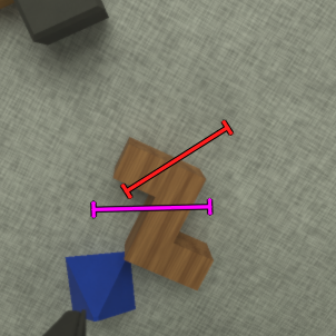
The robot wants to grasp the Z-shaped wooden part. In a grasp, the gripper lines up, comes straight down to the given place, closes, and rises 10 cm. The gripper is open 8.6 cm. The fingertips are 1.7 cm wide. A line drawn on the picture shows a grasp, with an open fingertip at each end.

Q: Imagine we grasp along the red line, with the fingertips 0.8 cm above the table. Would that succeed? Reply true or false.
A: true
